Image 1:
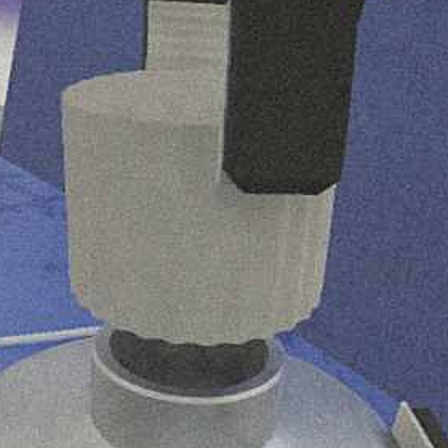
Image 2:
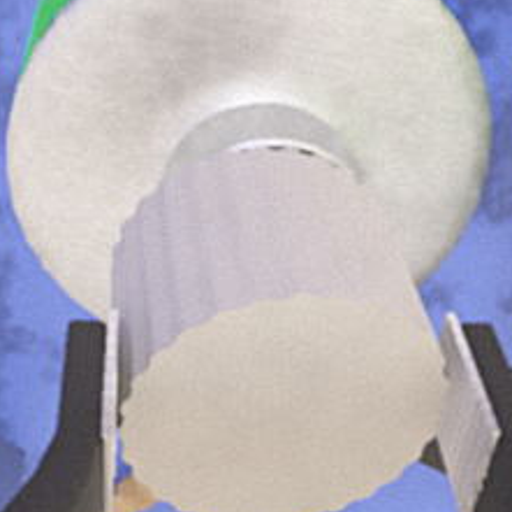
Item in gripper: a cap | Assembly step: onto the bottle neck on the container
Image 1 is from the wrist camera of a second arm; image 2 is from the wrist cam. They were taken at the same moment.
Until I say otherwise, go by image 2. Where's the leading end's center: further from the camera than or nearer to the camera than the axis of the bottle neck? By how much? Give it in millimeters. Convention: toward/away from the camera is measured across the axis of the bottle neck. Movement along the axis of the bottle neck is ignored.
nearer, 2 mm
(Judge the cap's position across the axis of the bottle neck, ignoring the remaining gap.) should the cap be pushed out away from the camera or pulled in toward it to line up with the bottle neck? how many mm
pushed out away from the camera, 2 mm
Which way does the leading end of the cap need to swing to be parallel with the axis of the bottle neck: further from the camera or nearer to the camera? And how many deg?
further, 3°
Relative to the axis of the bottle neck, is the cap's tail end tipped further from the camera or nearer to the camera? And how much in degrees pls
further, 3°
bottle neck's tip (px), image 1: (189, 345)
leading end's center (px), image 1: (195, 277)
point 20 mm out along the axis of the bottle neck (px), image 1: (200, 213)
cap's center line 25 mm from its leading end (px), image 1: (201, 105)
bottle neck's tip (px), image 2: (267, 234)
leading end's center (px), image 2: (251, 267)
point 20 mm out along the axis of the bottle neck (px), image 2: (285, 327)
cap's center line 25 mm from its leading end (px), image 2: (284, 410)
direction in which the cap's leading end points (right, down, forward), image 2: [-0.02, -0.56, 0.83]
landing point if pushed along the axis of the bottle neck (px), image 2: (245, 227)
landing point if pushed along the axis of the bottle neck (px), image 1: (191, 334)
